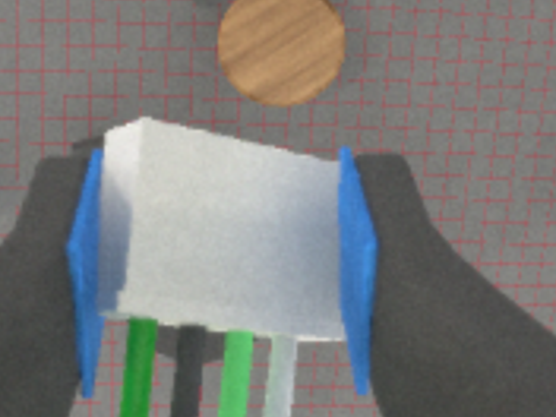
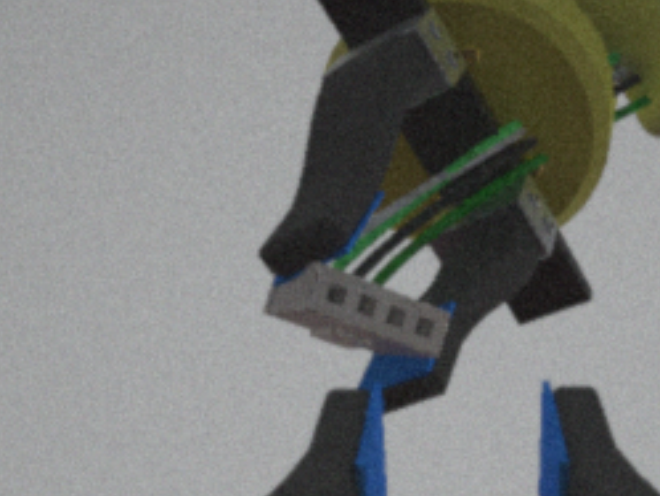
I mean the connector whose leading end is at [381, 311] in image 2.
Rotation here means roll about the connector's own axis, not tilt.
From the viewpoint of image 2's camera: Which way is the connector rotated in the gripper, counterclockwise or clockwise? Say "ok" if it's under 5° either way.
Counterclockwise

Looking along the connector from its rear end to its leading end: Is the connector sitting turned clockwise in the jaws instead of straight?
Yes

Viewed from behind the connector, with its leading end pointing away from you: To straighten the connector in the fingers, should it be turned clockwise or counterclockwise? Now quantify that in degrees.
32° counterclockwise

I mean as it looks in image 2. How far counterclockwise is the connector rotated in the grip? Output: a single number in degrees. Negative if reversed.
32
